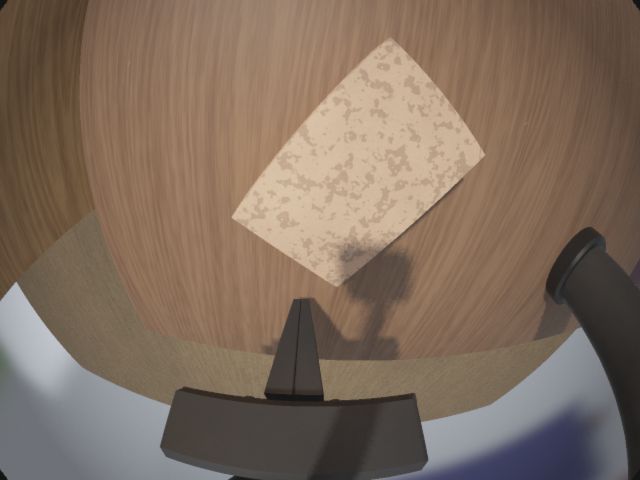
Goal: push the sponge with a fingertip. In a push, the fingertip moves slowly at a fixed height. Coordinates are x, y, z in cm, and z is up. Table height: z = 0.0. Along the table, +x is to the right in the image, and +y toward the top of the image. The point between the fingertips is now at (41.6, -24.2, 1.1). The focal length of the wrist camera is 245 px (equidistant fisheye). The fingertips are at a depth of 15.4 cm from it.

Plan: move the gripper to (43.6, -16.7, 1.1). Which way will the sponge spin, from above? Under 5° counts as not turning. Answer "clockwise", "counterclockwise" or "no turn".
no turn

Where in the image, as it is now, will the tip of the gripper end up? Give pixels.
(337, 192)

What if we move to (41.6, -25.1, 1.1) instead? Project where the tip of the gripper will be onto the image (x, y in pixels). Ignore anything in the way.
(301, 310)

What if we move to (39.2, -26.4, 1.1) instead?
(270, 322)
